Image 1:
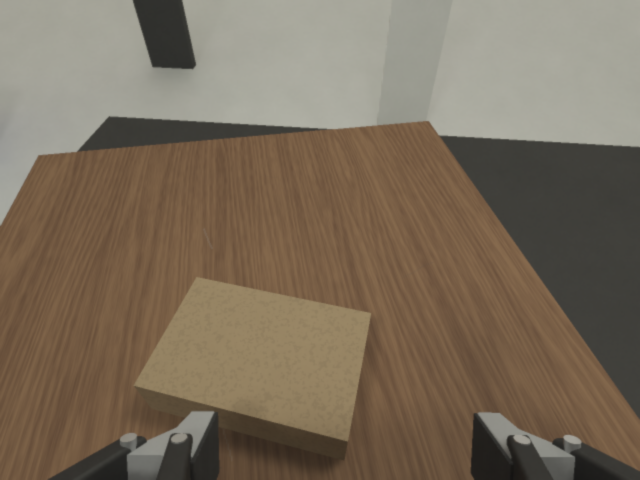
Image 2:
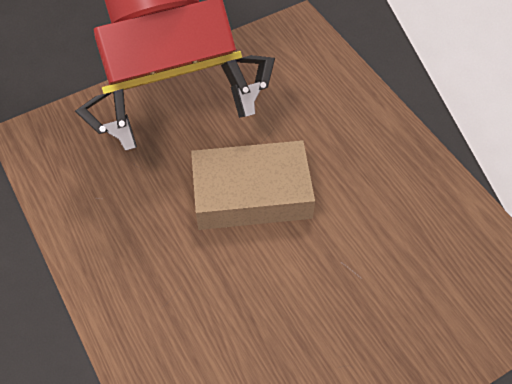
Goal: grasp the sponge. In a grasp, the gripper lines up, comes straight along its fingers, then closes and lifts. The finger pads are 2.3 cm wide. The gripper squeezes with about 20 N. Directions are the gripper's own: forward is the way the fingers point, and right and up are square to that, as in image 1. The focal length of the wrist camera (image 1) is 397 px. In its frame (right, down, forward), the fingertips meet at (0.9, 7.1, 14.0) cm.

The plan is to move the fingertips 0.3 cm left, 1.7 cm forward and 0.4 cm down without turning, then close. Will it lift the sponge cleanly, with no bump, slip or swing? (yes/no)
no

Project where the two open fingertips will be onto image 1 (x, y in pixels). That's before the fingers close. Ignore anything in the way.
(221, 424) and (446, 425)
